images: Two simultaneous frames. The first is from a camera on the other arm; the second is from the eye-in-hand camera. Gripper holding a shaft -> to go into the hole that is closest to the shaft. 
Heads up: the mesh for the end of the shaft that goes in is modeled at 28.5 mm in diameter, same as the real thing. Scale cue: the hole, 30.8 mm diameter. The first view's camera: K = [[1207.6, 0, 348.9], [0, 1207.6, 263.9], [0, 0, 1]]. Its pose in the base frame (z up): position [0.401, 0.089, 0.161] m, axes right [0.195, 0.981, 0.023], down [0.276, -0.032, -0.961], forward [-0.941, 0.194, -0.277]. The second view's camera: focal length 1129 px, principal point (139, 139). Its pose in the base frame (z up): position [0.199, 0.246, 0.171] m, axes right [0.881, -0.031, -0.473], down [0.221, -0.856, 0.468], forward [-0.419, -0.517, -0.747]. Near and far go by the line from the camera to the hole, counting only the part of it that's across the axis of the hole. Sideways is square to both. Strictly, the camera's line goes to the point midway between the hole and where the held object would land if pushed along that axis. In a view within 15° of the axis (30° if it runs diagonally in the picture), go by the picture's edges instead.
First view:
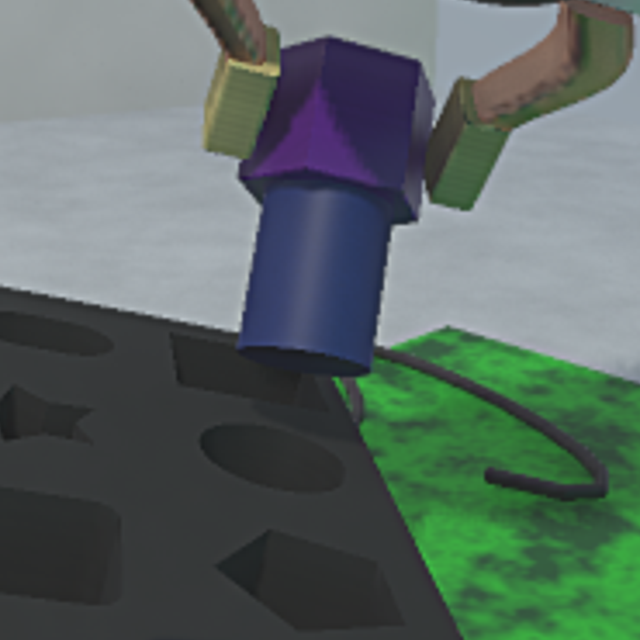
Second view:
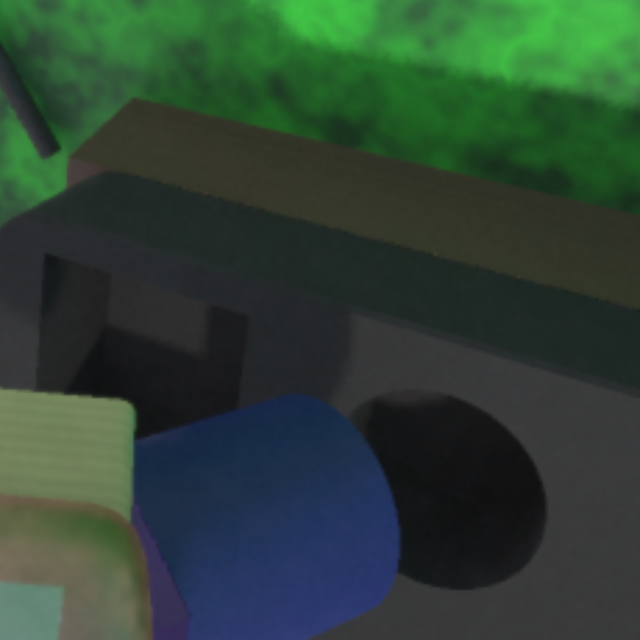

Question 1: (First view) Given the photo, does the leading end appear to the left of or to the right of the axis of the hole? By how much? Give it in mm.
right, 0.7 mm
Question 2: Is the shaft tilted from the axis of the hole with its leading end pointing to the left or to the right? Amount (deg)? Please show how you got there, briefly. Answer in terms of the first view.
Leading end at (303, 361)
50 mm back along its center line: (339, 138)
If it were straight, that would be at (367, 130)
The difference has a component of 26.0 px to the left
At about 4.79 px/mm, that's 26.0 / 4.79 = 5.4 mm
Its rear end leans asin(5.4 / 50) = 6° that way, so its leading end points to the right
Answer: right, 6°
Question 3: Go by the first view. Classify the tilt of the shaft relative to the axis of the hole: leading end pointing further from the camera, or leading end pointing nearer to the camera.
nearer
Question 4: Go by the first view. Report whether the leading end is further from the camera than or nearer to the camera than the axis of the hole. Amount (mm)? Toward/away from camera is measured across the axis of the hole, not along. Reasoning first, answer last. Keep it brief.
The first view: leading end at (303, 361), hole at (273, 456)
The second view: leading end at (318, 502), hole at (432, 491)
Let g be the gap along the axis, d the offset away from the first view's camera, and s the offset to the right in the first view
s ≈ 0.7 mm
In the first view it looks 20.3 mm out along the axis: 0.92 g + 0.38 d = 20.3
In the second view it looks -12.1 mm across the axis (right is positive): -1.0 d + 0.05 s = -12.1
Solving: g = 17.1 mm, d = 12.1 mm
Answer: further, 12.1 mm
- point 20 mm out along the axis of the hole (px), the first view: (299, 365)
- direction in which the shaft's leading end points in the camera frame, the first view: [-0.15, 0.96, -0.25]
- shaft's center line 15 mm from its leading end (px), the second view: (228, 536)
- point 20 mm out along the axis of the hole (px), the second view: (393, 572)
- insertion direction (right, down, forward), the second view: [0.47, -0.24, 0.85]
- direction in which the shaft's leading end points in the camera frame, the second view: [0.83, -0.10, 0.56]
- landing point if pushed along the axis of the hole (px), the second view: (357, 441)
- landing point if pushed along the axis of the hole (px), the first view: (283, 436)
